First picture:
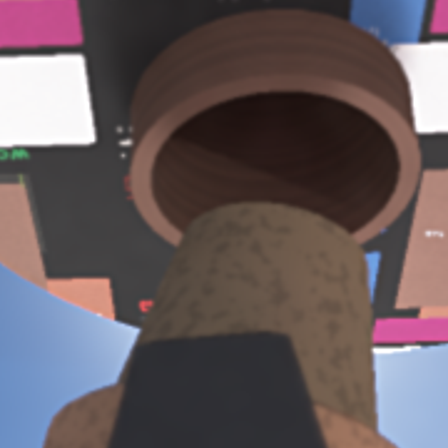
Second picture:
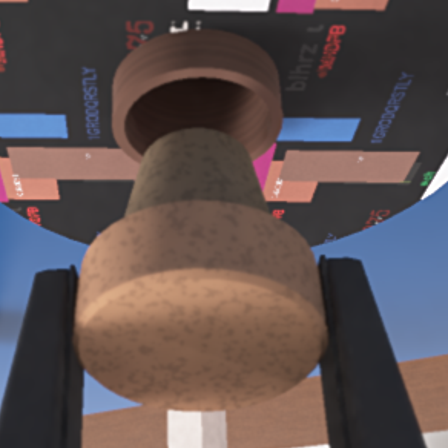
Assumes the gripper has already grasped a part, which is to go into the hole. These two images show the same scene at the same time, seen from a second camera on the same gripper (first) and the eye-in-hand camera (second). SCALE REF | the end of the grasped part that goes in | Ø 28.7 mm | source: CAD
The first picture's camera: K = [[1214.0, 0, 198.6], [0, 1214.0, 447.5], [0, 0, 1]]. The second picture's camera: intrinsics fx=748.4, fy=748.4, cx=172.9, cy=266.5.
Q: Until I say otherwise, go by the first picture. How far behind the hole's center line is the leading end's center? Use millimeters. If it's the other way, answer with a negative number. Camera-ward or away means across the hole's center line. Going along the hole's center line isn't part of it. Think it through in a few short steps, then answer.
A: The first picture: leading end at (273, 262), hole at (274, 181)
The second picture: leading end at (196, 172), hole at (197, 127)
Let g be the gap along the axis, d the offset away from the first picture's camera, and s the offset to the right in the first picture
s ≈ -0.7 mm
In the first picture it looks 9.1 mm out along the axis: 0.77 g + 0.64 d = 9.1
In the second picture it looks -0.6 mm across the axis (right is positive): -1.0 d - 0.03 s = -0.6
Solving: g = 11.3 mm, d = 0.6 mm
Answer: 0.6
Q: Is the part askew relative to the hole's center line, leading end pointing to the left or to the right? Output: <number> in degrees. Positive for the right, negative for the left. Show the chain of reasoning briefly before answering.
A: Leading end at (273, 262)
10 mm back along its center line: (259, 336)
If it were straight, that would be at (278, 335)
The difference has a component of 18.3 px to the left
At about 9.04 px/mm, that's 18.3 / 9.04 = 2.0 mm
Its rear end leans asin(2.0 / 10) = 12° that way, so its leading end points to the right
Answer: 12
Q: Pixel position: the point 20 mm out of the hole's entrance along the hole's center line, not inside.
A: (283, 322)
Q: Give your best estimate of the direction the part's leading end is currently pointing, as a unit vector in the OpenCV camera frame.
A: [0.18, -0.89, 0.42]
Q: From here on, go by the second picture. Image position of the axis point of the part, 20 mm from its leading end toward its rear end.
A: (197, 250)
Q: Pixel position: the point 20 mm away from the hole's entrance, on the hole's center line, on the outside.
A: (201, 212)
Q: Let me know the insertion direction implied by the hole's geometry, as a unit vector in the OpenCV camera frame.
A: [-0.02, -0.88, 0.47]
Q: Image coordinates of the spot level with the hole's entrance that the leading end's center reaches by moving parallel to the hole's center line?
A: (194, 125)
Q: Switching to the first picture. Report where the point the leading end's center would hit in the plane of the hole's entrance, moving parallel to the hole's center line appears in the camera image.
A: (268, 184)
